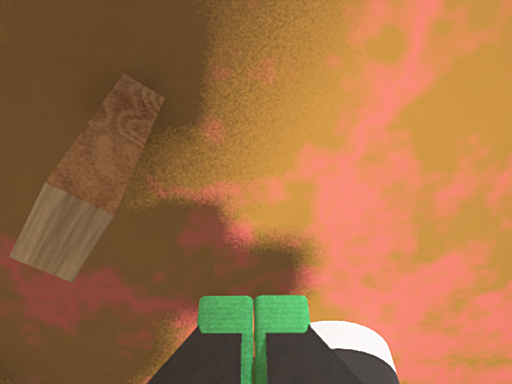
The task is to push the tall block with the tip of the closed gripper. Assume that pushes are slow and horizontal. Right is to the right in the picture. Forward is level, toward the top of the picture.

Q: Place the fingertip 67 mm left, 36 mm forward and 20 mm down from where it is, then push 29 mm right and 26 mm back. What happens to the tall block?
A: It starts to tip over.
